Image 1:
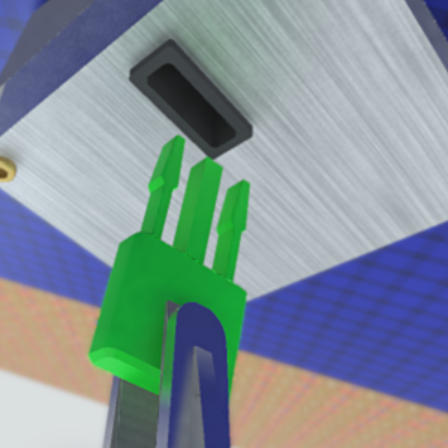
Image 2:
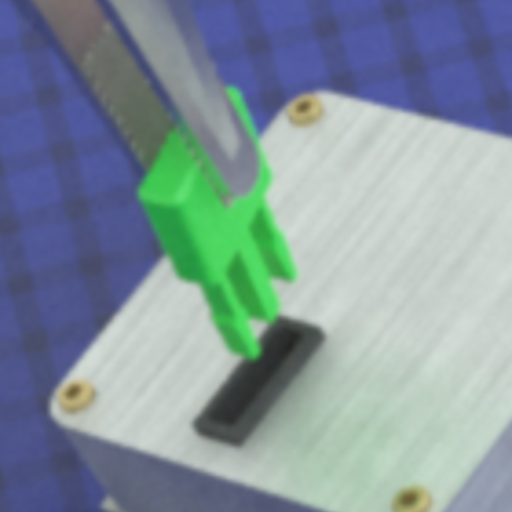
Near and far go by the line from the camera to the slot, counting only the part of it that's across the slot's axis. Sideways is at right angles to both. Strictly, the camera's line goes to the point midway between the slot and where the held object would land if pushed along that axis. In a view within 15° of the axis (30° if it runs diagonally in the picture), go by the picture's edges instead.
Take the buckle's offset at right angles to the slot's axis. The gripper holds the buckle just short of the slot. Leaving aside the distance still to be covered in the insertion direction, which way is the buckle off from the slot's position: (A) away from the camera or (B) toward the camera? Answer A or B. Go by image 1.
A
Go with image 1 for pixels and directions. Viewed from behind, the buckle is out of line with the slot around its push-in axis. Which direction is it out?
Counterclockwise
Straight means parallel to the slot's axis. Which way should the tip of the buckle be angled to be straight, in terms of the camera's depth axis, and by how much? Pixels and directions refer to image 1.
Away from the camera, 6.9°
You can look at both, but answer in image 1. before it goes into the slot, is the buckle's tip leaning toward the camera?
yes
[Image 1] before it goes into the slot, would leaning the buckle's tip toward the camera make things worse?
yes
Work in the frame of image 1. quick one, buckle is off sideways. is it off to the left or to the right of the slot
to the right
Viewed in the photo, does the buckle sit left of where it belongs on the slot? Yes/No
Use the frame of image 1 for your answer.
No
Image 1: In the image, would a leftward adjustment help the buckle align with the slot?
Yes
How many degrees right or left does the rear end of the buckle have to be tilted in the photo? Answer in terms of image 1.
8.6° right.
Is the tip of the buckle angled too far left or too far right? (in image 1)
Too far right
